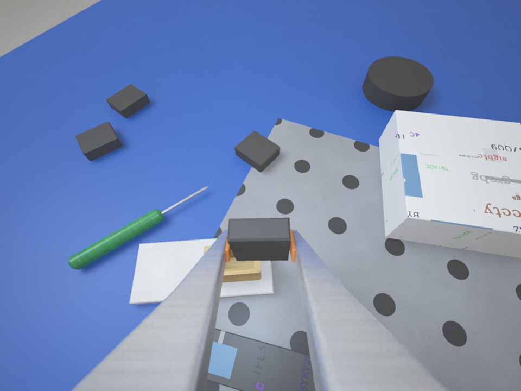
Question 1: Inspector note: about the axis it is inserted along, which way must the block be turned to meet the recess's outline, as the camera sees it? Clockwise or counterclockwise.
counterclockwise

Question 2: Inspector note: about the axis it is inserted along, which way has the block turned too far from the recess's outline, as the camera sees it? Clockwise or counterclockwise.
clockwise

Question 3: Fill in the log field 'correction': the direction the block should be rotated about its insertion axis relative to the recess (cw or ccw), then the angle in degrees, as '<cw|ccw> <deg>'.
ccw 4

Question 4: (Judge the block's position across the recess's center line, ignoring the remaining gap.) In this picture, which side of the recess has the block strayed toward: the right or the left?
It has strayed toward the right.

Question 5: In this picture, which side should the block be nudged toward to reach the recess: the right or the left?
It should be nudged toward the left.

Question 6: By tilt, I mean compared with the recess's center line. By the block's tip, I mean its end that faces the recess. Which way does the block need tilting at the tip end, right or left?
Left

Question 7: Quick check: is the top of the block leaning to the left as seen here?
Yes.

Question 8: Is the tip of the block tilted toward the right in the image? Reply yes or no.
yes

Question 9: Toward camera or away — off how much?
7 mm toward the camera.

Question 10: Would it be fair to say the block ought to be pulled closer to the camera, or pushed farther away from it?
pushed
